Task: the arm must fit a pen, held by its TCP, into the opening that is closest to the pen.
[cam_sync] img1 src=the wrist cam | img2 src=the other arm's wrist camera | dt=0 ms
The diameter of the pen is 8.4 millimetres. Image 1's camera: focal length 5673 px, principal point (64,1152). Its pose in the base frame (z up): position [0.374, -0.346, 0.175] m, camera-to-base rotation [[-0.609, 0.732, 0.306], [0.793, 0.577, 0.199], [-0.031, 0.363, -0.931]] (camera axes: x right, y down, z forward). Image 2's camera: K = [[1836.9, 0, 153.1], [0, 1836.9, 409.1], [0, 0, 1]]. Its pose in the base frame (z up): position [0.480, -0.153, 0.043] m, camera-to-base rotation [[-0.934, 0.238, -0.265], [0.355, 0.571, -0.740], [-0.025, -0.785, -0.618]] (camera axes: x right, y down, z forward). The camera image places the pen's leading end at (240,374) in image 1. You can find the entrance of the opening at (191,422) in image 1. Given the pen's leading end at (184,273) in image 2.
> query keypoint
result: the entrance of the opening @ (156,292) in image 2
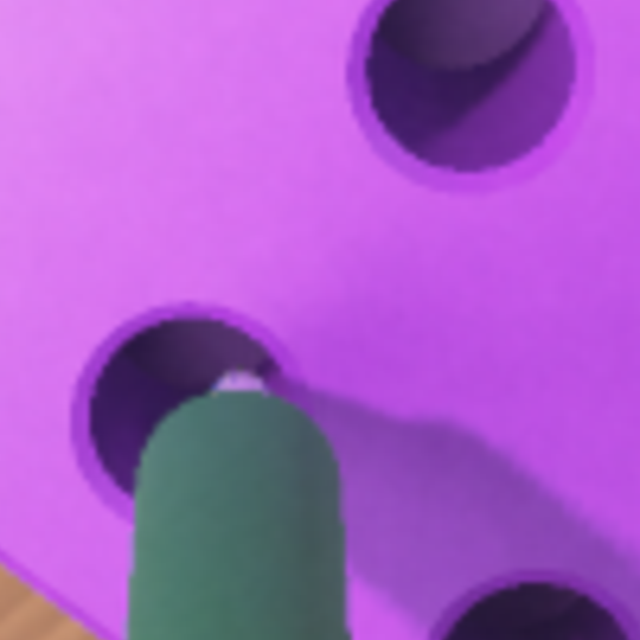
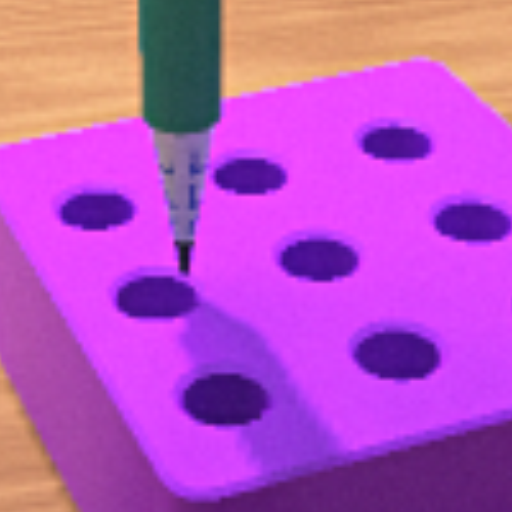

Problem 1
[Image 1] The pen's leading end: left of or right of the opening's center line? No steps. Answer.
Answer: right

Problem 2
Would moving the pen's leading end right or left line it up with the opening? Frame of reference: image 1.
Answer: left

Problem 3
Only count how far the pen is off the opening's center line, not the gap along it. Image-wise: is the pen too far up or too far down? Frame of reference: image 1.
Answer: Too far up

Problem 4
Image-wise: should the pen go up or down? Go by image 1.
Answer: Down
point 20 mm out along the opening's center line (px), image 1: (186,540)
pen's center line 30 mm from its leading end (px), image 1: (238,556)
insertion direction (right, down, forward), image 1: [0.03, -0.36, 0.93]
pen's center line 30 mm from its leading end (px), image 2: (180,24)
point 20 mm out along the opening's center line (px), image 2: (151,133)
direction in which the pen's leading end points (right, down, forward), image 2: [0.02, 0.79, 0.62]
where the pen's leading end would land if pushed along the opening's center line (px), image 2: (185,286)
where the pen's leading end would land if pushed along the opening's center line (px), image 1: (240,365)

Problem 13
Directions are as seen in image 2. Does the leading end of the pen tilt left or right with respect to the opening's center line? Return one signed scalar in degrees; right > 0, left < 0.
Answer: 0.0
